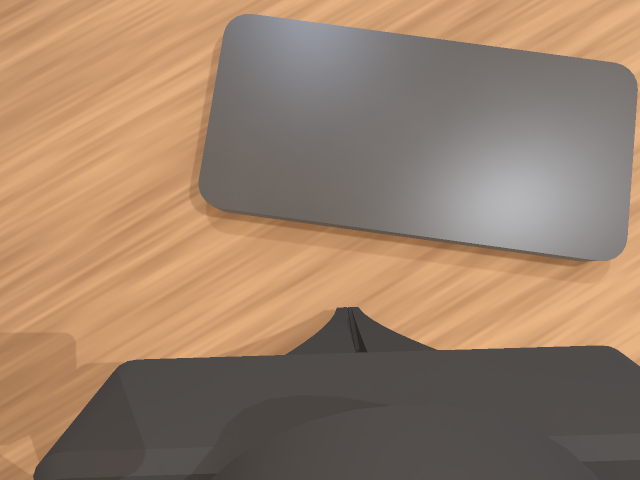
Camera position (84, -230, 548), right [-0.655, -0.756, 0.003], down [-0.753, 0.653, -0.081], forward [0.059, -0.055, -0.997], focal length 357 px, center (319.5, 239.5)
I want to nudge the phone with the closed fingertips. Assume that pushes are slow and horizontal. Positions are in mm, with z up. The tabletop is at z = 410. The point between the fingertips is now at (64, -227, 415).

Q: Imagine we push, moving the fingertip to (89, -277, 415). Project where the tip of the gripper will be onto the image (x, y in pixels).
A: (403, 176)

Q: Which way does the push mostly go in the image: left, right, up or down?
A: up

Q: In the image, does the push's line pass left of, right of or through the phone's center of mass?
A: Through it

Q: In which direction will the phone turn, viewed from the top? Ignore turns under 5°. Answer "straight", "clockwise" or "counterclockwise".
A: straight
